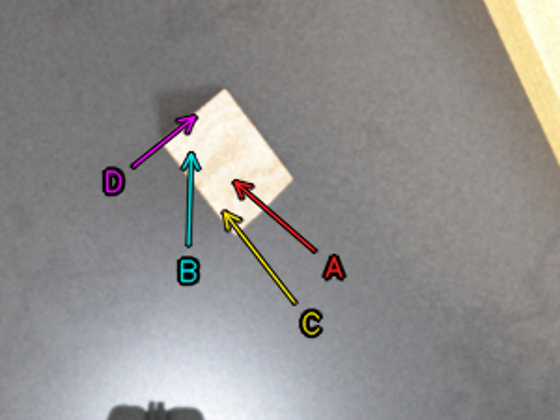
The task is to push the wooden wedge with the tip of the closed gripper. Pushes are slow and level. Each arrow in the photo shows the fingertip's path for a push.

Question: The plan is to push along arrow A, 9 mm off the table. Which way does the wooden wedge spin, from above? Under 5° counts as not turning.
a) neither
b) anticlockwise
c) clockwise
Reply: a
